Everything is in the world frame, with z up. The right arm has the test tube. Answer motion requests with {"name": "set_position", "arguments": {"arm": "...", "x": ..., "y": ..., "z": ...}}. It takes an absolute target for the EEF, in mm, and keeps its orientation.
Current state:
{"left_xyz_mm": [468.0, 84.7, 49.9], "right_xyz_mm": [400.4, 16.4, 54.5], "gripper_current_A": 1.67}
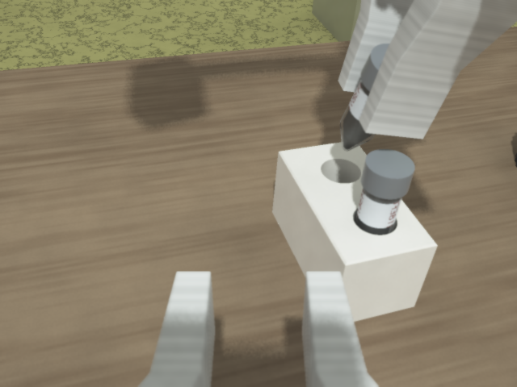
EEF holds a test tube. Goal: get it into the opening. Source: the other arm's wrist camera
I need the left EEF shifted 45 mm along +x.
{"name": "set_position", "arguments": {"arm": "left", "x": 513.0, "y": 84.7, "z": 49.9}}
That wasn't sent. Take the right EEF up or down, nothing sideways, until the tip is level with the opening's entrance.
{"name": "set_position", "arguments": {"arm": "right", "x": 400.4, "y": 16.4, "z": 42.0}}
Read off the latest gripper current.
1.67 A
